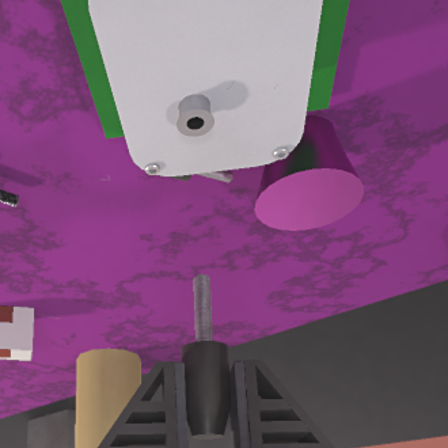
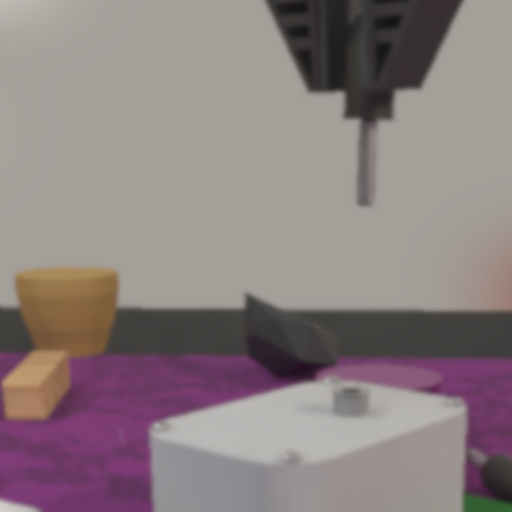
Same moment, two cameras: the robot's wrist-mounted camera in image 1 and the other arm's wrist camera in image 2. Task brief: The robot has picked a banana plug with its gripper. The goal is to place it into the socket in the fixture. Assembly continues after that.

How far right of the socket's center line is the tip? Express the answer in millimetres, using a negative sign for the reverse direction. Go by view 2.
+3
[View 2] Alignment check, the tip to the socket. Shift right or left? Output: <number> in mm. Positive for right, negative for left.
-3
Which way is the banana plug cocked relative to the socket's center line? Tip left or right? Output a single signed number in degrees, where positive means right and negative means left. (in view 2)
-1.4
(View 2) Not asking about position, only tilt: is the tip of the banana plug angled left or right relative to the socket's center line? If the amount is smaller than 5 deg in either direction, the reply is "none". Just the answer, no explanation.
none
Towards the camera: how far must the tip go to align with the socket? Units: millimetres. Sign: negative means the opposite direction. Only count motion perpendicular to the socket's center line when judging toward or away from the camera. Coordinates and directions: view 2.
+3
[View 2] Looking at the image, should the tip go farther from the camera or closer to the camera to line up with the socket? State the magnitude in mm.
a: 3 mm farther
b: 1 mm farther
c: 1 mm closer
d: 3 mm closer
d
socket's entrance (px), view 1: (195, 123)
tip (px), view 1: (201, 276)
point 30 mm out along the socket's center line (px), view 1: (200, 227)
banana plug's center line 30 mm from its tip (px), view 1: (206, 399)
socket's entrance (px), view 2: (351, 390)
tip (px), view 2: (365, 205)
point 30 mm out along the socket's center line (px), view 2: (352, 257)
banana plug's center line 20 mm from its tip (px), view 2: (368, 109)
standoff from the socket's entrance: 41 mm
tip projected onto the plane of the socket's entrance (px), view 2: (362, 388)
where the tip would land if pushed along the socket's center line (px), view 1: (194, 133)
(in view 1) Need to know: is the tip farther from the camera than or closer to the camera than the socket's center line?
farther
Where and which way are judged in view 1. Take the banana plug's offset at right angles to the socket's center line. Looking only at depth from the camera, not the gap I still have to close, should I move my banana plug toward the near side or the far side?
Toward the near side.
